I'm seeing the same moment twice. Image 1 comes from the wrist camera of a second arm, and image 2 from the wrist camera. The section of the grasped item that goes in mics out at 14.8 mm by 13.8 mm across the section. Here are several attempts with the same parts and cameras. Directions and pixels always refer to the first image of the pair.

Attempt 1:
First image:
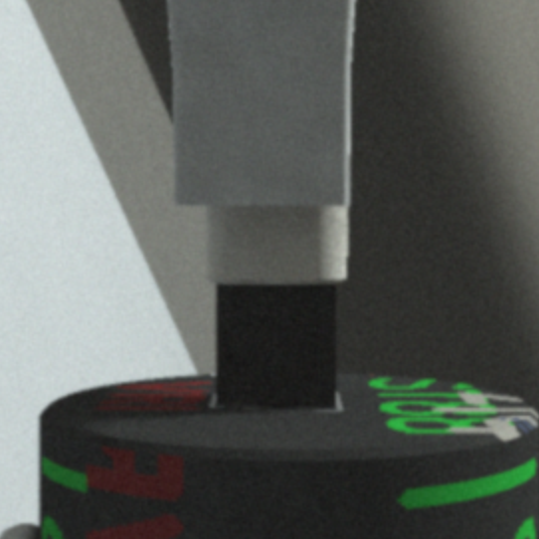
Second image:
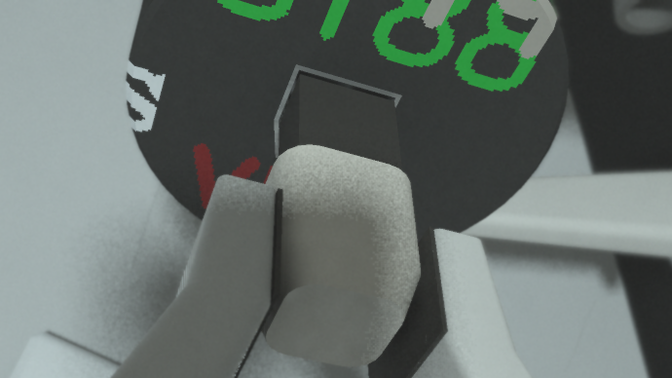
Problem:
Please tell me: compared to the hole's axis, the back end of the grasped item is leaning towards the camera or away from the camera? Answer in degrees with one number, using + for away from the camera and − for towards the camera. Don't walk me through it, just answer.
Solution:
0
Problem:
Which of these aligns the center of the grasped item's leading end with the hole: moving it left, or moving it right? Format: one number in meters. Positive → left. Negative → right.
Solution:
0.0000
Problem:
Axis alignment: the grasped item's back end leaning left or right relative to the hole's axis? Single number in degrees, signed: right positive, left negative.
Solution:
0
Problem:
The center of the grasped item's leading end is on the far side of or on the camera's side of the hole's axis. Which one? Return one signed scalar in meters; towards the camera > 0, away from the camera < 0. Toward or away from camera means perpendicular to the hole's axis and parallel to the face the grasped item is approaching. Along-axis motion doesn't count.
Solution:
0.0000
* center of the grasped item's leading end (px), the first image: (276, 397)
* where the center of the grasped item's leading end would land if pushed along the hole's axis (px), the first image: (276, 400)
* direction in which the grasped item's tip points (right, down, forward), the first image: [0.00, 1.00, 0.03]

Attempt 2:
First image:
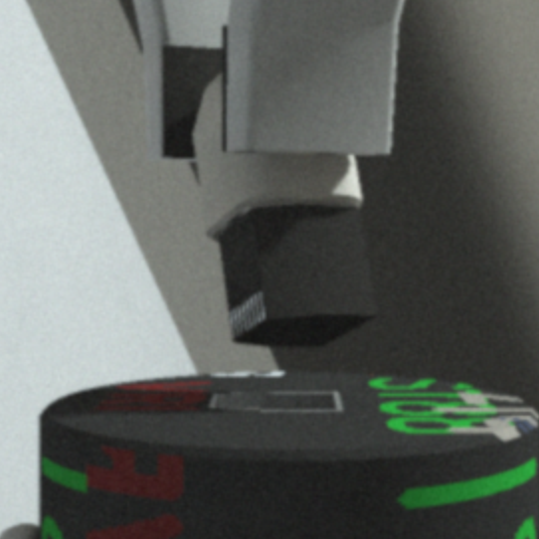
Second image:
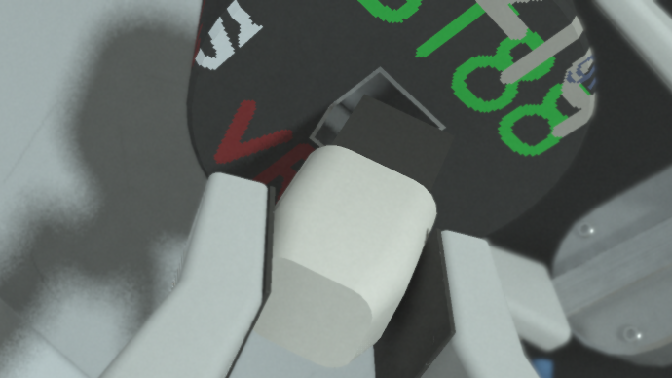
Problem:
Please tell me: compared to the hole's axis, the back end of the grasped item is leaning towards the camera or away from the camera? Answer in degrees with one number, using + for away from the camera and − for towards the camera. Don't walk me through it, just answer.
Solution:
20
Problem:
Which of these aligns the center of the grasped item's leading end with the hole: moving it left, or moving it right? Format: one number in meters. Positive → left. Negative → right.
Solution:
0.0032
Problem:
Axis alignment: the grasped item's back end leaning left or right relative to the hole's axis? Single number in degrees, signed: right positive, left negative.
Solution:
-8
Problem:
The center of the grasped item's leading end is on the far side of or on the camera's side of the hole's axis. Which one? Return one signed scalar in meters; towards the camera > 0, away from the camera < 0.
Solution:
-0.0001
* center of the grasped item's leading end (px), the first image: (300, 332)
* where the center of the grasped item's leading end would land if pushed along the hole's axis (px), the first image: (300, 400)
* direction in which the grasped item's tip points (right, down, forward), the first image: [0.14, 0.94, -0.31]
